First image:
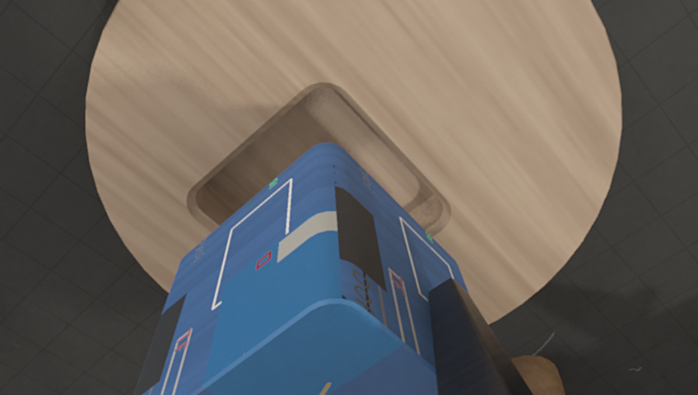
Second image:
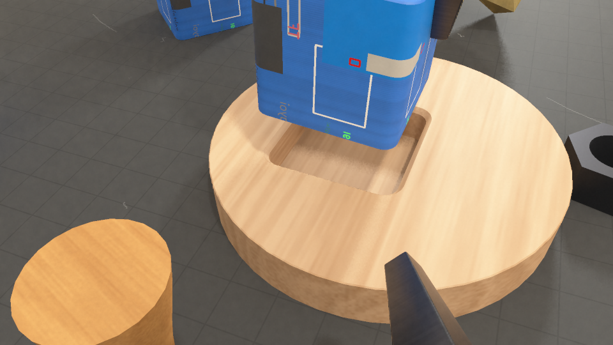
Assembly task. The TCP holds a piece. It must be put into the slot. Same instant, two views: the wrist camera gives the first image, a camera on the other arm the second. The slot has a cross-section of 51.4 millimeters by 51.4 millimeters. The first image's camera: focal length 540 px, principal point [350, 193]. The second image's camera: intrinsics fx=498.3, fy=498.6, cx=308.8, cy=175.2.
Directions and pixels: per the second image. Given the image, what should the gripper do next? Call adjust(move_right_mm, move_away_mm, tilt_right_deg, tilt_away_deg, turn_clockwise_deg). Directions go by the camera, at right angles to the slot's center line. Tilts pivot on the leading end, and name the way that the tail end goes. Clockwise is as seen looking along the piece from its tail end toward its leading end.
adjust(1.9, 2.5, -2, 2, 0)
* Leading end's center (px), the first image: [321, 269]
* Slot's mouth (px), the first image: [320, 209]
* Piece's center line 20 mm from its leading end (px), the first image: [323, 328]
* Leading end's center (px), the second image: [346, 91]
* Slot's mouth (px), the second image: [350, 134]
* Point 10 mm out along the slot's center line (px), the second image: [351, 113]
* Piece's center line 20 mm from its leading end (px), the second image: [351, 42]
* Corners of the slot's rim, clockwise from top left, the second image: [316, 86], [429, 112], [394, 194], [263, 157]
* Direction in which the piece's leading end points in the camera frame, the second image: [-0.02, 0.69, 0.72]
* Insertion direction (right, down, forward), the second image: [0.02, 0.72, 0.69]
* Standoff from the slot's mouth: 22 mm
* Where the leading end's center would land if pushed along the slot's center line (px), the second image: [345, 137]
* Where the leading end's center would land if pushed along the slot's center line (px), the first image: [324, 218]
